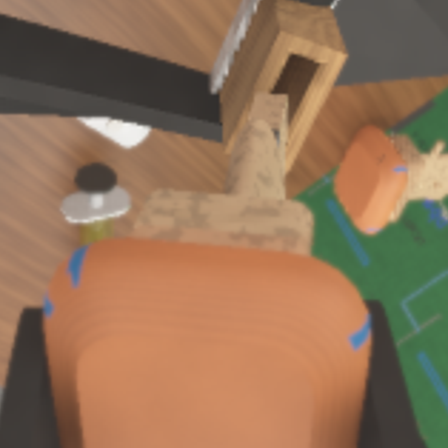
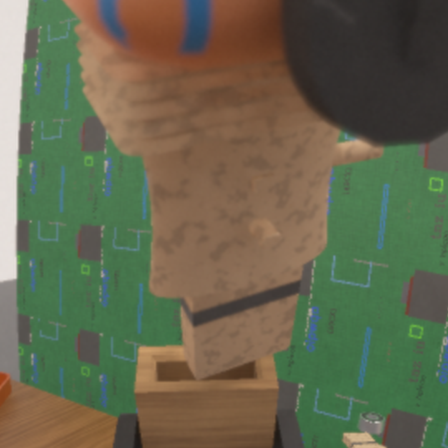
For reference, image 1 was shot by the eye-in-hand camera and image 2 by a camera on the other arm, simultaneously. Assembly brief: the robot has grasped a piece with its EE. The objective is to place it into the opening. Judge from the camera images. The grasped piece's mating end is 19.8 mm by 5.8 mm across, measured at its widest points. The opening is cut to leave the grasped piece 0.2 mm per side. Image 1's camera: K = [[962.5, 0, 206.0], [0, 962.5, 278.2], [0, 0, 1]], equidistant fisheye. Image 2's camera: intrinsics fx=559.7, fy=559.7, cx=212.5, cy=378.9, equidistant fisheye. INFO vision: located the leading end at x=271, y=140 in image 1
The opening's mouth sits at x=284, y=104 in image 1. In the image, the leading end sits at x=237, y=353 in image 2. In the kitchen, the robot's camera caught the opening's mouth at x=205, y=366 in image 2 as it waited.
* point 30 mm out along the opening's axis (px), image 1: x=301, y=195
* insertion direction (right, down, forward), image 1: [-0.02, -0.63, 0.77]
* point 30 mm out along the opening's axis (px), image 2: x=203, y=231
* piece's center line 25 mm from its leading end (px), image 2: x=242, y=258
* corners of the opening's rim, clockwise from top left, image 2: x=155, y=358, x=255, y=355, x=257, y=375, x=154, y=378
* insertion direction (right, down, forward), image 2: [0.01, 0.73, 0.68]
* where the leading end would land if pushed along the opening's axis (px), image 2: x=236, y=367
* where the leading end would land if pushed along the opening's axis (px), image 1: x=269, y=130
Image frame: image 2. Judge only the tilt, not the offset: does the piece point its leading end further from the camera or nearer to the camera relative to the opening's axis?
further
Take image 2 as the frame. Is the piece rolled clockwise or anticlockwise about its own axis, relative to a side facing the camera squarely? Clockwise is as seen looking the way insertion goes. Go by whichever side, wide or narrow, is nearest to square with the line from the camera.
anticlockwise
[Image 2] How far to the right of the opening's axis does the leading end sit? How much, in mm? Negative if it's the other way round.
6.1
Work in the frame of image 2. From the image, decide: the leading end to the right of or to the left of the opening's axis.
right
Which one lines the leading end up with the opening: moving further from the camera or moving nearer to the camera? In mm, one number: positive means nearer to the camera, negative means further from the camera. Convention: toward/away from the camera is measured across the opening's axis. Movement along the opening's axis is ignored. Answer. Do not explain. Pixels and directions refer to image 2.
-0.1
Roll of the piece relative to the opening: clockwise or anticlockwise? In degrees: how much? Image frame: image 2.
21.4° anticlockwise
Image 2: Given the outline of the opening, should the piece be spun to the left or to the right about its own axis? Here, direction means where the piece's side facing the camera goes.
left
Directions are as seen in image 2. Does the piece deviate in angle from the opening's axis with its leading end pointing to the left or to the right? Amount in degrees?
0.6° left
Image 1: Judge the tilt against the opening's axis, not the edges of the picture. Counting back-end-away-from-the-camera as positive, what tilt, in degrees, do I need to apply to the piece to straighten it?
6.2 degrees
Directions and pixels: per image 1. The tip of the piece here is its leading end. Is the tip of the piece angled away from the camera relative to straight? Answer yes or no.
yes
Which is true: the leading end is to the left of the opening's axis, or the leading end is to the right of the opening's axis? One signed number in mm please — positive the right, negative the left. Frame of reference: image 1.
-3.5
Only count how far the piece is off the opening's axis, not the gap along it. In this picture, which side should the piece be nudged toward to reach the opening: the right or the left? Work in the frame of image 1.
It should be nudged toward the right.
